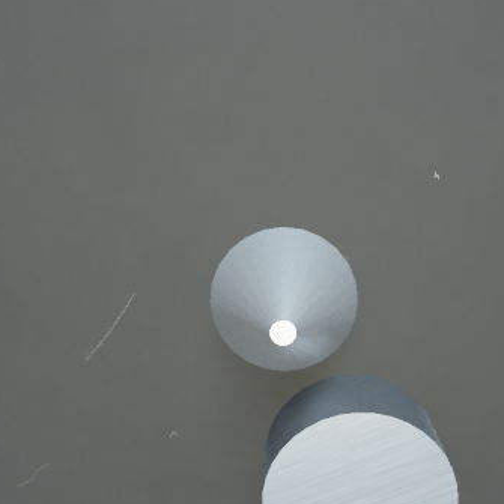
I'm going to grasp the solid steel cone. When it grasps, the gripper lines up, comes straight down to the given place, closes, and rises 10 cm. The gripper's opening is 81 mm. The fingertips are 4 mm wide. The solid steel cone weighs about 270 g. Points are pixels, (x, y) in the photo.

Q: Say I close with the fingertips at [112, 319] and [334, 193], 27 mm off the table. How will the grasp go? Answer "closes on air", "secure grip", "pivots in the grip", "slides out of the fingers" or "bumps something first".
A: closes on air
